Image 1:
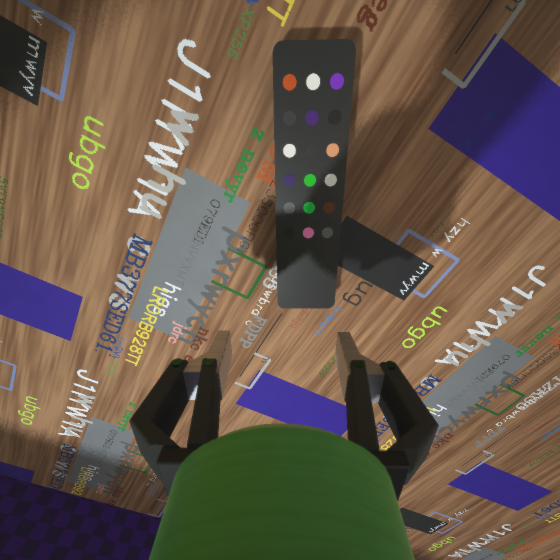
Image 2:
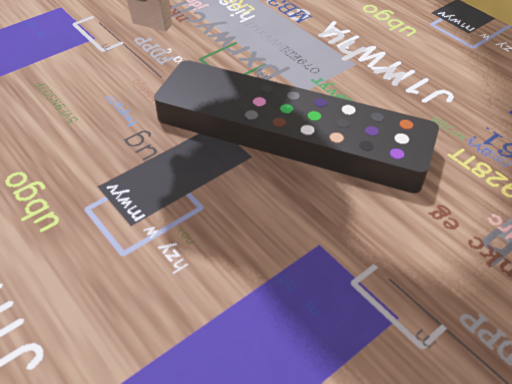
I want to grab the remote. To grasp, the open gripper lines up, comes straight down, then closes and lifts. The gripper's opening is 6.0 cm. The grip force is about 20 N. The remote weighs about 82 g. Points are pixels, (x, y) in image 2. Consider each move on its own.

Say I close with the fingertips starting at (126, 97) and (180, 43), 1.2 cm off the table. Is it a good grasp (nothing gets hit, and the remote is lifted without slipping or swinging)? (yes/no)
no

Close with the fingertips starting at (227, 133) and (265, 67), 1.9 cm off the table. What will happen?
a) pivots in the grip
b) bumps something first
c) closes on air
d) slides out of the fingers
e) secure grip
c

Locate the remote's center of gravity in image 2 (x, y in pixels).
(292, 122)
